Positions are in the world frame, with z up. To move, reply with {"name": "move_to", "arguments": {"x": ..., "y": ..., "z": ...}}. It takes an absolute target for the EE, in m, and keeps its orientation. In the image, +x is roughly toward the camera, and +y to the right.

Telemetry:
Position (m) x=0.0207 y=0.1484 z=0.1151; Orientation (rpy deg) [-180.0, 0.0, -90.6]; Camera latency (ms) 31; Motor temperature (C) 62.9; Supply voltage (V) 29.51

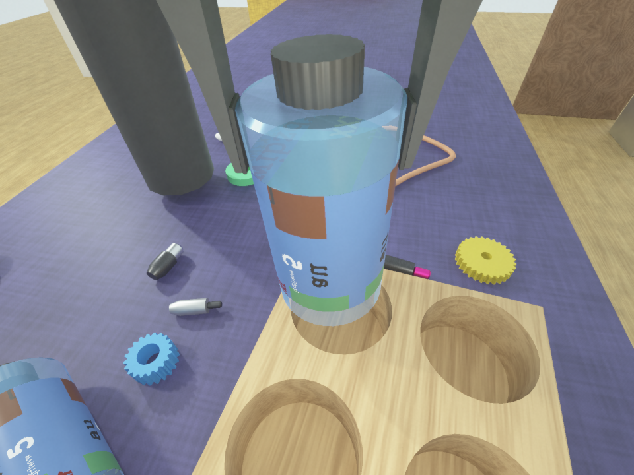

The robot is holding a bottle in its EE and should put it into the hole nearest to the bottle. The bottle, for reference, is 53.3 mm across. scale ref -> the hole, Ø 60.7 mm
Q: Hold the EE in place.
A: {"name": "move_to", "arguments": {"x": 0.0207, "y": 0.1484, "z": 0.1151}}
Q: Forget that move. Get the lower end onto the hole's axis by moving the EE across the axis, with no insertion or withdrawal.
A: {"name": "move_to", "arguments": {"x": 0.0192, "y": 0.1549, "z": 0.1151}}
